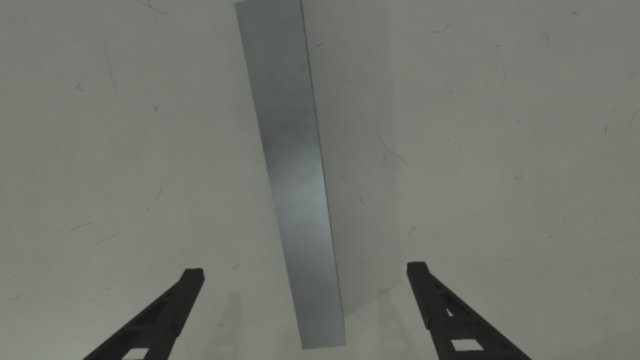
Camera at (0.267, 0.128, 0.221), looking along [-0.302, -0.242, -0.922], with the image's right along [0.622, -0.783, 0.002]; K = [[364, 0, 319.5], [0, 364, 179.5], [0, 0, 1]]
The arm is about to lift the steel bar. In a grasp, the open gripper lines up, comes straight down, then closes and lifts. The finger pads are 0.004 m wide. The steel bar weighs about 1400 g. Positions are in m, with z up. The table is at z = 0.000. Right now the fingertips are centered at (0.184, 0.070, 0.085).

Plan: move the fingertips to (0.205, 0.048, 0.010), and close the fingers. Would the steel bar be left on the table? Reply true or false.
true

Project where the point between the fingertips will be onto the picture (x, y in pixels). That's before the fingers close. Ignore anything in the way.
(357, 194)
